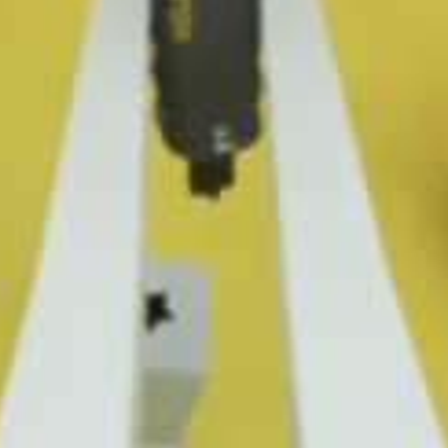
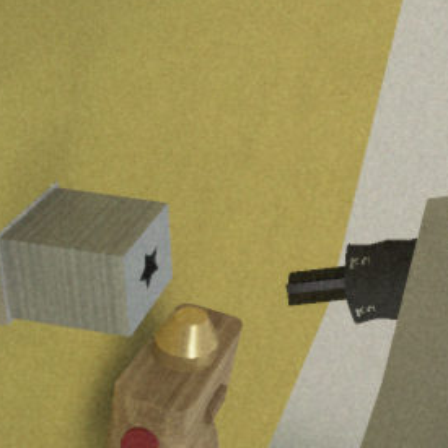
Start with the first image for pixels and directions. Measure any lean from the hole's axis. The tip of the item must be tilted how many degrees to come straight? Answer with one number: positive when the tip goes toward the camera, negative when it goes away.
-3°

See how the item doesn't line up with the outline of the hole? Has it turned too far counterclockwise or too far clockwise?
counterclockwise

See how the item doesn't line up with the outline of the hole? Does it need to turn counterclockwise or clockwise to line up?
clockwise

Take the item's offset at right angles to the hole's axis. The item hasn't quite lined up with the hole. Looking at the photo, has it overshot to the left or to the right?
It has overshot to the right.

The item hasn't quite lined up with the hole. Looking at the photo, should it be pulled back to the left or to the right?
It should be pulled back to the left.

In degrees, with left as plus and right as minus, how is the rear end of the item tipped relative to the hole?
+14°

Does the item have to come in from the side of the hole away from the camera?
Yes

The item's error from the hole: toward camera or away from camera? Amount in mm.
Away from camera, 4.1 mm.

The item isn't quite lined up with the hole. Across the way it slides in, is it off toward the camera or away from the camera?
away
